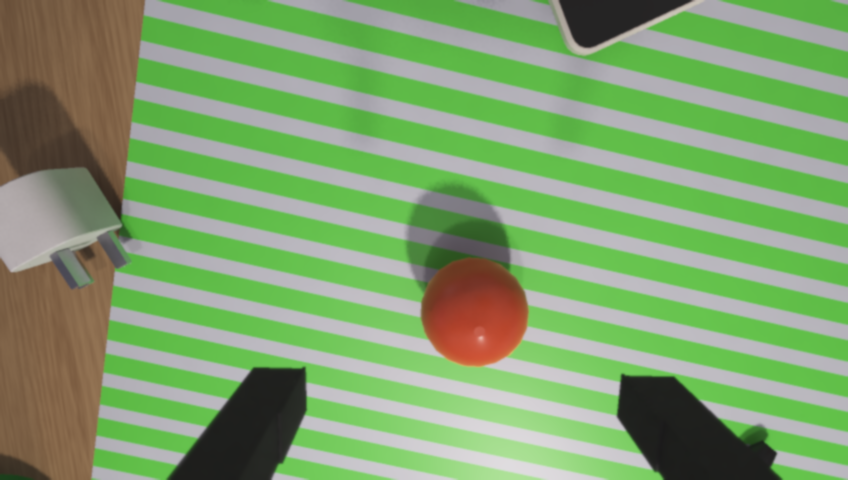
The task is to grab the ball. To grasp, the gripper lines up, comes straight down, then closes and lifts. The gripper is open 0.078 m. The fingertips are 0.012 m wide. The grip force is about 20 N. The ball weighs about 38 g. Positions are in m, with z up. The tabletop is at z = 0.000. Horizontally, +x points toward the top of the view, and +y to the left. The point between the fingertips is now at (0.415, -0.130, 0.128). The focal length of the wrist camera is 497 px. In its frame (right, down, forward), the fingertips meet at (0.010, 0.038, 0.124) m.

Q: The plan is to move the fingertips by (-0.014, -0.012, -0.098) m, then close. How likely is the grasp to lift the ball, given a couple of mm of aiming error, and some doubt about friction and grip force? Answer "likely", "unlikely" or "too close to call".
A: likely
